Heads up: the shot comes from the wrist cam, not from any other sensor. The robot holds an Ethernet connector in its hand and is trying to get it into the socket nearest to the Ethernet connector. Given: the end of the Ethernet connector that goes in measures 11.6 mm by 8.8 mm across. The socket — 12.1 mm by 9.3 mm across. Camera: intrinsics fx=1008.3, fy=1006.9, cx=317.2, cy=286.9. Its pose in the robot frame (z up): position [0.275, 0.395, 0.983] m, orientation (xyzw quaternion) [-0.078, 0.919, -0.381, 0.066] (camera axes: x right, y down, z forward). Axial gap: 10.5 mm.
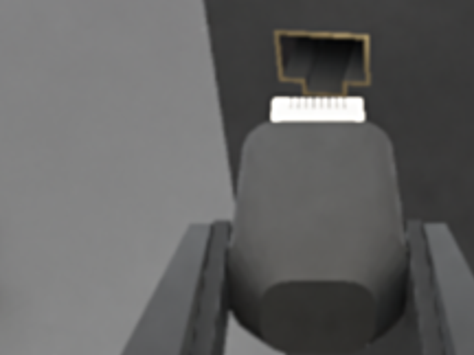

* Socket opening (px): (322, 58)
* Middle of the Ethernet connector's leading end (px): (317, 120)
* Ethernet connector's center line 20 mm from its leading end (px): (317, 190)
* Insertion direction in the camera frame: [0.19, -0.70, 0.69]
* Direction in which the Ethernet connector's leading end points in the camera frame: [0.00, -0.55, 0.83]
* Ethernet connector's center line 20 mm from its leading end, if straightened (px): (285, 217)
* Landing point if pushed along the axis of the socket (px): (331, 77)
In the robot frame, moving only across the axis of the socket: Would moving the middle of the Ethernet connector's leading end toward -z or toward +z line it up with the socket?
+z
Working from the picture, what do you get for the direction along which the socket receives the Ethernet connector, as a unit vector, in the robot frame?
[0.00, -1.00, 0.00]
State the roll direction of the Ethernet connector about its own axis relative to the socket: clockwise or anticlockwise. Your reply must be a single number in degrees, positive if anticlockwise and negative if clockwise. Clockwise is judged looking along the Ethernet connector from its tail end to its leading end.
-2
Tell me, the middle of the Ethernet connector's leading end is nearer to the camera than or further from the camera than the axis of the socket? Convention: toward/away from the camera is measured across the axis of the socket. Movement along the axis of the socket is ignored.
Further
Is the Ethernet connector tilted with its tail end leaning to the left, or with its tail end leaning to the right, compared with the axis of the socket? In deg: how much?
7° right
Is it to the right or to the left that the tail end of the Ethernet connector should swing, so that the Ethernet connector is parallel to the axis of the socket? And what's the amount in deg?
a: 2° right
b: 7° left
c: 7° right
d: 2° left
b
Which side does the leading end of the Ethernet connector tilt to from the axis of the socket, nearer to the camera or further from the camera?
Further
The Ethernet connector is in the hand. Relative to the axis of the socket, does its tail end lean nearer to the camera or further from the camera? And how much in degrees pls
15° nearer
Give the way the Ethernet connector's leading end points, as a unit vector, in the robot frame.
[0.20, -0.96, -0.19]
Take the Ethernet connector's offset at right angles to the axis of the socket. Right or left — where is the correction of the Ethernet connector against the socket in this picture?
Left
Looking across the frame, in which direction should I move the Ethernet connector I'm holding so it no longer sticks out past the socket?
To the left.
